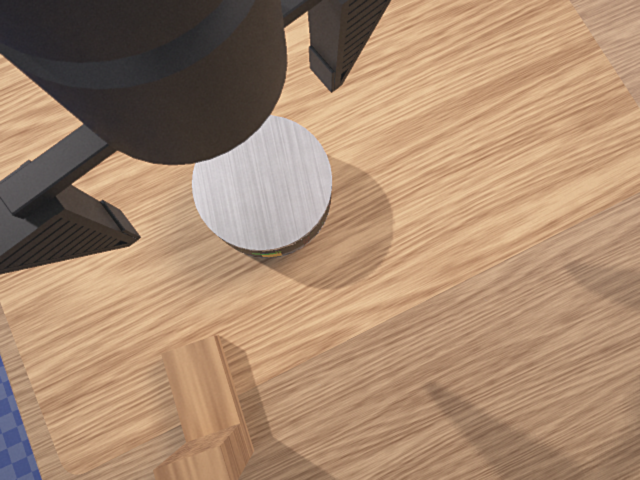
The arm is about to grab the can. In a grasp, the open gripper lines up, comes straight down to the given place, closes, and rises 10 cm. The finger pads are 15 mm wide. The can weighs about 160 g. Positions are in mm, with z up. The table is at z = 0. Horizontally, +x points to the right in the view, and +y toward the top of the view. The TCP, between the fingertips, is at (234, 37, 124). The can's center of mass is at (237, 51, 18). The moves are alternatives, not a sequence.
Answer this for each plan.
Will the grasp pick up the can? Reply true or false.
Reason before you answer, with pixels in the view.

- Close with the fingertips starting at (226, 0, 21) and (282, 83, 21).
Open fingertips: (245, 266) and (335, 138)
Their height above the table: 21 mm
Way in: clear.
The fingers overlap it by 14 mm from their tips.
Width at the pads: 80 mm
Once gripped, the pads press on it about 20° from head-on.
Weight: about 160 g
Center of mass: (265, 188), 19 mm horizontally from the middle of where it's gripped
The pads can hold that.
Answer: true

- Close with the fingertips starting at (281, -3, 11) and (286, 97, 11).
Open fingertips: (334, 272) and (340, 123)
Their height above the table: 11 mm
Way in: clear.
The fingers overlap it by 24 mm from their tips.
They only catch its edge, so the first finger pushes it aside.
Answer: false

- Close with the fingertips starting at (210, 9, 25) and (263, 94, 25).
Open fingertips: (218, 250) and (305, 119)
Their height above the table: 25 mm
Way in: clear.
The fingers overlap it by 10 mm from their tips.
Width at the pads: 84 mm
Once gripped, the pads press on it head-on.
Weight: about 160 g
Center of mass: (265, 188), 2 mm horizontally from the middle of where it's gripped
The pads can hold that.
Answer: true

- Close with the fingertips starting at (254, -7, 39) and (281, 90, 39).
Open fingertips: (287, 274) and (334, 117)
Their height above the table: 39 mm
Way in: clear.
Between the pads: nothing. They close 4 mm short of it.
Answer: false

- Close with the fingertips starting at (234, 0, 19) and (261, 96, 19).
Open fingertips: (258, 267) and (303, 120)
Their height above the table: 19 mm
Way in: clear.
The fingers overlap it by 16 mm from their tips.
Width at the pads: 83 mm
Once gripped, the pads press on it about 5° from head-on.
Weight: about 160 g
Center of mass: (265, 188), 11 mm horizontally from the middle of where it's gripped
The pads can hold that.
Answer: true

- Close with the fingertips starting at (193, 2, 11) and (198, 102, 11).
Open fingertips: (196, 265) and (209, 117)
Their height above the table: 11 mm
Way in: clear.
The fingers overlap it by 24 mm from their tips.
They meet a corner or a slope.
That's too steep for friction to hold.
Answer: false

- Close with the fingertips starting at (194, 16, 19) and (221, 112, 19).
Open fingertips: (194, 241) and (242, 97)
Their height above the table: 19 mm
Way in: clear.
The fingers overlap it by 16 mm from their tips.
They meet a corner or a slope.
That's too steep for friction to hold.
Answer: false

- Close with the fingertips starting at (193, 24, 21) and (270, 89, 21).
Open fingertips: (193, 228) and (316, 129)
Their height above the table: 21 mm
Way in: clear.
The fingers overlap it by 14 mm from their tips.
Width at the pads: 84 mm
Once gripped, the pads press on it head-on.
Weight: about 160 g
Center of mass: (265, 188), 8 mm horizontally from the middle of where it's gripped
The pads can hold that.
Answer: true
